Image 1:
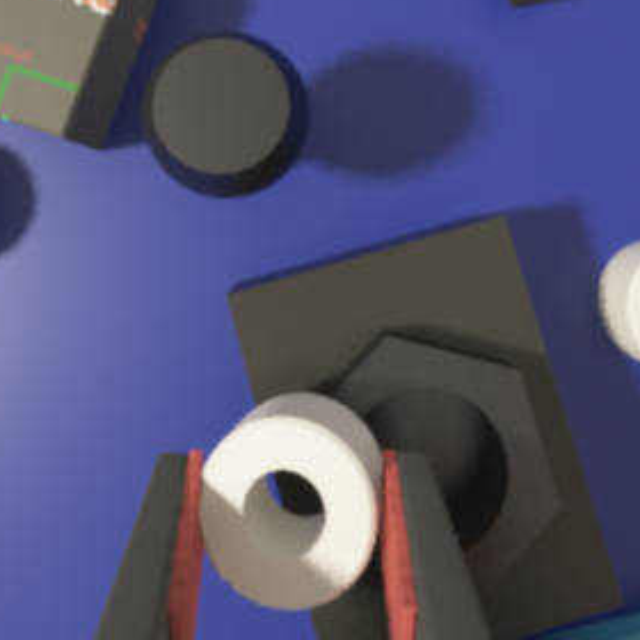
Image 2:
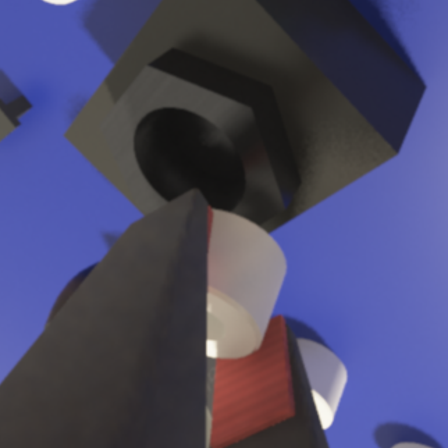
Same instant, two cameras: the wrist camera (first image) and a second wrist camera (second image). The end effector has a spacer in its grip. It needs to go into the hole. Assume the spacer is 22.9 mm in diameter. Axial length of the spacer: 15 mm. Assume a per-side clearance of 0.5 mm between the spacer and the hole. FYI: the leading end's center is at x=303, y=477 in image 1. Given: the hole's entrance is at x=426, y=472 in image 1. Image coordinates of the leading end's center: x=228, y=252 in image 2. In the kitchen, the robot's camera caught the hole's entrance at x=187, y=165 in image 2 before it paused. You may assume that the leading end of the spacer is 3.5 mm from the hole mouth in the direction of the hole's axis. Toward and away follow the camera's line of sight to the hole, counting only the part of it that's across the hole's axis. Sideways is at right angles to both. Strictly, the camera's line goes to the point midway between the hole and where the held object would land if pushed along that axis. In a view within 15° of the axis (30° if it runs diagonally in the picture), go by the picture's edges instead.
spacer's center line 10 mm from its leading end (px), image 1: x=291, y=499
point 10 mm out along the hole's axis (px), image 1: x=438, y=493
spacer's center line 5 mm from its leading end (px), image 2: x=218, y=273
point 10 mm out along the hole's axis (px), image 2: x=157, y=195
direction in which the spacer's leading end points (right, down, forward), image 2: [0.33, -0.64, 0.69]
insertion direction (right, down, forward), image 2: [0.43, -0.51, 0.75]
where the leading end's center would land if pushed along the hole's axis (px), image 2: x=236, y=240
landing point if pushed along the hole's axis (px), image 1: x=303, y=470
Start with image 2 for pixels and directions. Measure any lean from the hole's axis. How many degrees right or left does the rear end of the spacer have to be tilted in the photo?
9° left.
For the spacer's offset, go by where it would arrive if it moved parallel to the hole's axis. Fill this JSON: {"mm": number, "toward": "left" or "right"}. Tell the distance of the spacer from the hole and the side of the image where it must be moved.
{"mm": 16.1, "toward": "left"}
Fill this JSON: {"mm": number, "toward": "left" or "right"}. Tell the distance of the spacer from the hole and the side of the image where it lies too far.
{"mm": 16.1, "toward": "right"}
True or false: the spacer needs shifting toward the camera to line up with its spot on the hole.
True
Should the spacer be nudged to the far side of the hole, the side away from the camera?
No
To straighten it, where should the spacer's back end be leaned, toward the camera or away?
It should be leaned toward the camera.
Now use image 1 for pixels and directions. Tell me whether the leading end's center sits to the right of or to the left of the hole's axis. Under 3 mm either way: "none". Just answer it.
left
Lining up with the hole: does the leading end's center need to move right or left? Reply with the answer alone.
right
